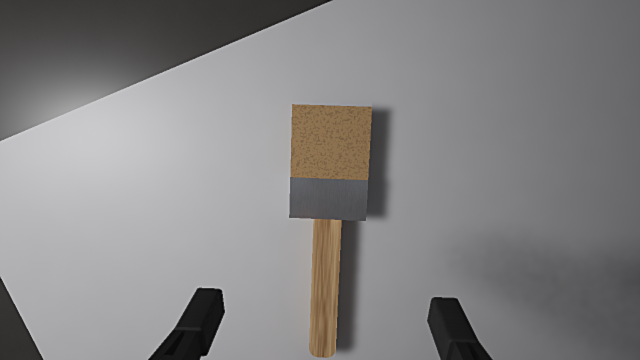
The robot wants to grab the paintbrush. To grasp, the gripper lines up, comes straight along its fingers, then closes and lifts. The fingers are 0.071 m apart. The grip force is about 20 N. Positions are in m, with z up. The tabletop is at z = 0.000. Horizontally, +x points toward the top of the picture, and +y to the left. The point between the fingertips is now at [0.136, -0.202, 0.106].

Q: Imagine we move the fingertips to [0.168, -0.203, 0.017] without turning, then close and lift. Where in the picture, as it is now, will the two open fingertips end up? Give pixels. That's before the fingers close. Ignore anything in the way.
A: [271, 179] and [387, 183]

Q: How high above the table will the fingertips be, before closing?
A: 0.017 m

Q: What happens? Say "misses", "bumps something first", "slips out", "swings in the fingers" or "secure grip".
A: misses
